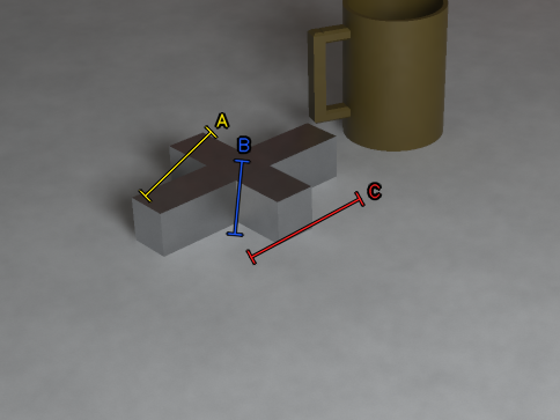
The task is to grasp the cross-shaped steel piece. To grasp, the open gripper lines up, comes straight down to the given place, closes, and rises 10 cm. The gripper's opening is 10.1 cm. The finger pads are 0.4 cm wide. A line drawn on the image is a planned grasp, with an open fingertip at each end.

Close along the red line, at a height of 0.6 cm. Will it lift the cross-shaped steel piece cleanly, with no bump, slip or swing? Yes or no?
No
